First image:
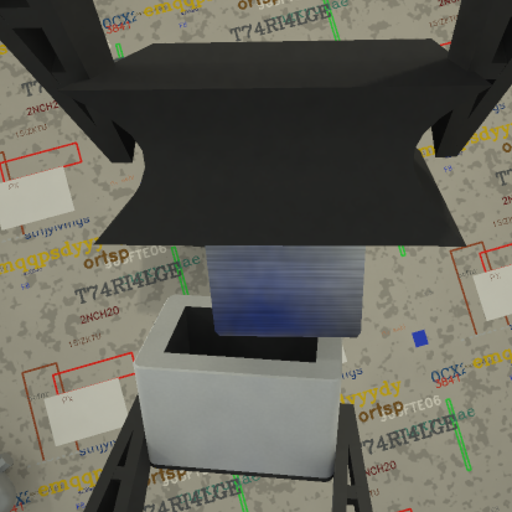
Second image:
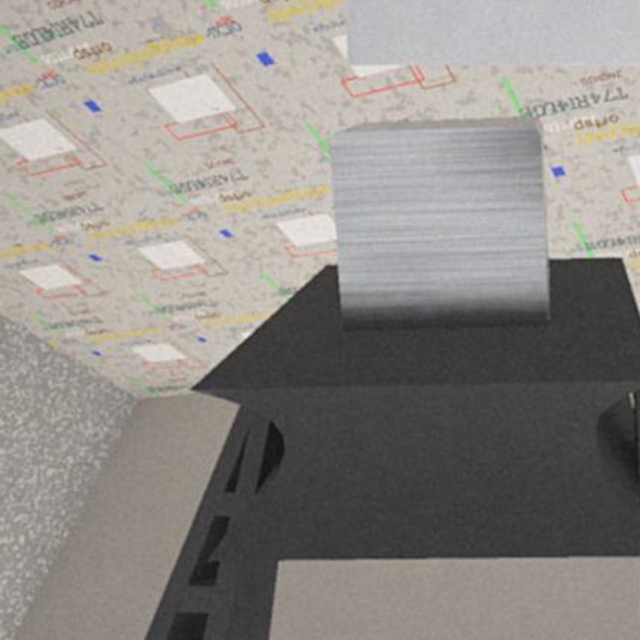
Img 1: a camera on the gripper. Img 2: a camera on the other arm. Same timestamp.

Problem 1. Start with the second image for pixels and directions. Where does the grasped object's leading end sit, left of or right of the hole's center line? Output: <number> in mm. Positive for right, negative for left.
-11.3
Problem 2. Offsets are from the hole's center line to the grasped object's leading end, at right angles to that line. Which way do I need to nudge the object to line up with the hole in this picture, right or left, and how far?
Right, 11.3 mm
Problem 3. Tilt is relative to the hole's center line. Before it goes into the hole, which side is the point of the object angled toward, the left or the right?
It's angled toward the left.
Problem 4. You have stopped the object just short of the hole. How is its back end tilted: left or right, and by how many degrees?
Right, 2.2°
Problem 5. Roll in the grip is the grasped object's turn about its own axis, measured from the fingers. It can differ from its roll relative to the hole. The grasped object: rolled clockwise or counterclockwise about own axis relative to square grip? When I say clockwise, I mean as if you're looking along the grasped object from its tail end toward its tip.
clockwise
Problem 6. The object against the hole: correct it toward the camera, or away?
away
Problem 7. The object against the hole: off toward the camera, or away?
toward the camera
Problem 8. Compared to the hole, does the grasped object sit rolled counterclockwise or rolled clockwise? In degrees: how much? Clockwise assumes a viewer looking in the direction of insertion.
counterclockwise, 1.9 deg
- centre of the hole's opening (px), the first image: (246, 332)
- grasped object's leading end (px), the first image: (289, 317)
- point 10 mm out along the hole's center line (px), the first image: (244, 296)
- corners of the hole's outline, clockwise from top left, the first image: (185, 306), (319, 314), (316, 362), (163, 352)
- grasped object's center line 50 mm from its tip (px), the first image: (282, 75)
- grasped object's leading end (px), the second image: (443, 123)
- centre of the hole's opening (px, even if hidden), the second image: (515, 63)
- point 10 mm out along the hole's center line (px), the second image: (515, 125)
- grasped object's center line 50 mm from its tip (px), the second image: (460, 430)
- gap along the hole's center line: 9.0 mm
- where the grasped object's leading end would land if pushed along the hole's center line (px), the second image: (442, 64)
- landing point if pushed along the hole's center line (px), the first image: (289, 350)
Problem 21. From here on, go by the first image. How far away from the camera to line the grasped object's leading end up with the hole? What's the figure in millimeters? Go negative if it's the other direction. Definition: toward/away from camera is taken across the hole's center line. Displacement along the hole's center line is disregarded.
7.2
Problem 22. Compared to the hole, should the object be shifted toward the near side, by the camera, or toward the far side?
Toward the far side, 7.2 mm.
